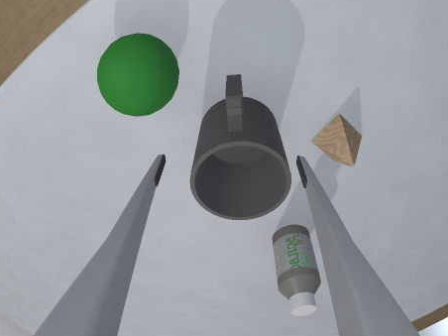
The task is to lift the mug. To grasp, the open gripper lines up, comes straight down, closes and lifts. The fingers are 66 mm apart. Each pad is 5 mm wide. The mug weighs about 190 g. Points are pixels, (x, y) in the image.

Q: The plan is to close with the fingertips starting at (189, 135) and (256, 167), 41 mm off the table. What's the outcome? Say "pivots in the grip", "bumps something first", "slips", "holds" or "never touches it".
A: holds
